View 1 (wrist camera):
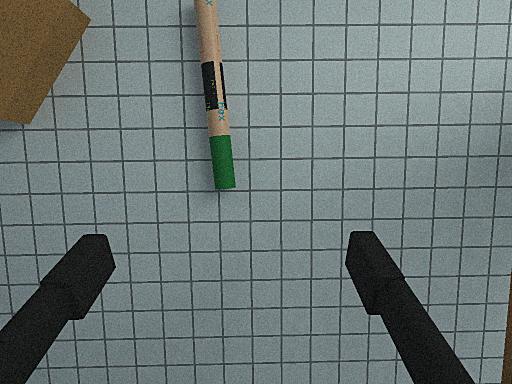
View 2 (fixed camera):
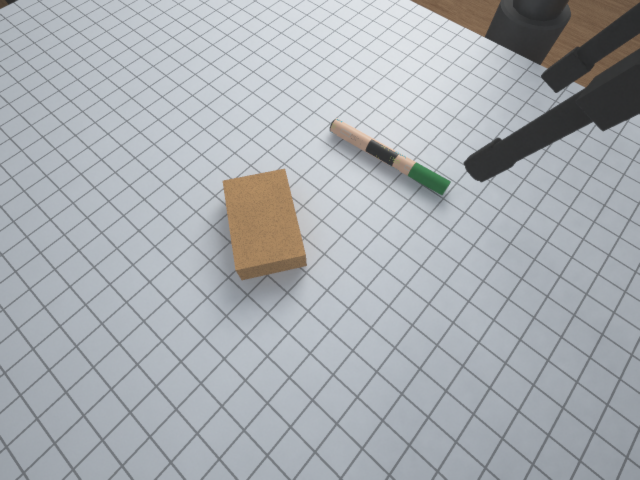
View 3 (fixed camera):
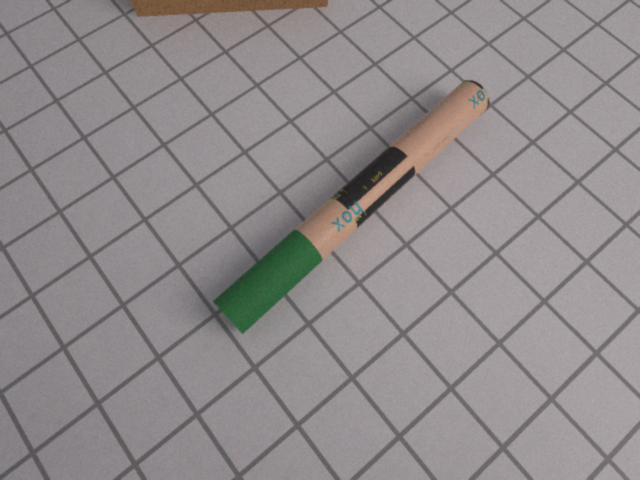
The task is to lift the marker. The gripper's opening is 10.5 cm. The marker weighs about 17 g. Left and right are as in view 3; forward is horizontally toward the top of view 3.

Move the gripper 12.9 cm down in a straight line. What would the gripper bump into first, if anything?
The table
